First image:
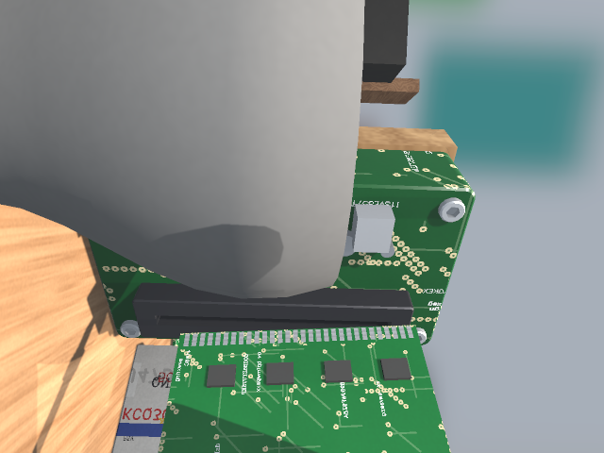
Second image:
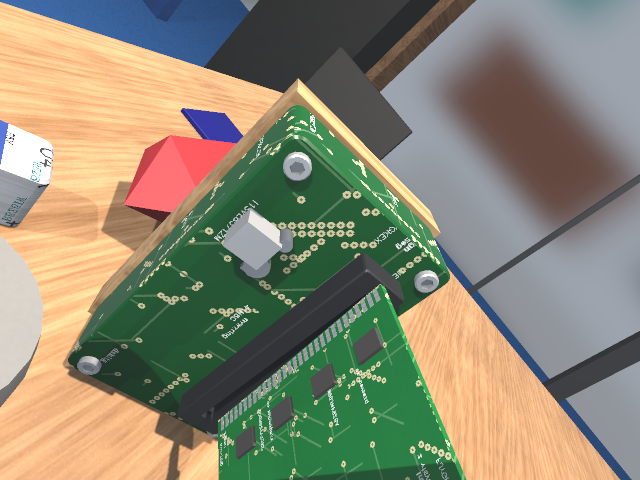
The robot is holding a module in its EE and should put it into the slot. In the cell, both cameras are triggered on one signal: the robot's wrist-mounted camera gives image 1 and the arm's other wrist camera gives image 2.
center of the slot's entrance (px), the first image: x=273, y=323
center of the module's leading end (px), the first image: x=299, y=330
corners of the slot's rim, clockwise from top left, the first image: x=154, y=315, x=391, y=321, x=389, y=331, x=156, y=325
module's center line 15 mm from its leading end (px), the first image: x=301, y=384
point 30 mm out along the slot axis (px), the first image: x=266, y=429
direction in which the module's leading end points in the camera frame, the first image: [-0.04, -0.69, 0.72]
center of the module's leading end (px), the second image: x=293, y=359
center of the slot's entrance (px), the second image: x=280, y=364
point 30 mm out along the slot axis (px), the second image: x=274, y=476
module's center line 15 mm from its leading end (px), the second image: x=302, y=412
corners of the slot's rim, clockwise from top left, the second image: x=201, y=415, x=365, y=294, x=375, y=302, x=211, y=421
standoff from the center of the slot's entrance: 3.5 mm
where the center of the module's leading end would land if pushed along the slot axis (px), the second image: x=293, y=348
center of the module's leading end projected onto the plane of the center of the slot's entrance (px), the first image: x=299, y=320

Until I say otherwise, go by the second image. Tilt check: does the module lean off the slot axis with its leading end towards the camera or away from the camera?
towards

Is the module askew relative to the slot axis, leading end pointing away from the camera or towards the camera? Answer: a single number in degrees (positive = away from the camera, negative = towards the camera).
-4

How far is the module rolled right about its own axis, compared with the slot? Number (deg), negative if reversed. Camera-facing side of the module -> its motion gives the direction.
-2

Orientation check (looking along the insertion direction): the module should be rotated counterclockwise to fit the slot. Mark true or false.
False

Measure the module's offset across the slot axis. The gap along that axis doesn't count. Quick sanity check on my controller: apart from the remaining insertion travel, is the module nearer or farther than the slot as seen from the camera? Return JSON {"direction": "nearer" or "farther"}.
{"direction": "nearer"}

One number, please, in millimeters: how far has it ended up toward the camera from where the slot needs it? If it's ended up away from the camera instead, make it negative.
+6.1 mm

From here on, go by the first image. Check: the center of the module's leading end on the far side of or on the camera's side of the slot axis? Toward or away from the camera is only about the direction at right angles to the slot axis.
camera's side

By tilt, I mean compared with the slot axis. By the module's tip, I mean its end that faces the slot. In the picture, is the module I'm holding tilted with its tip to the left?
Yes

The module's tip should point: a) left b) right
b
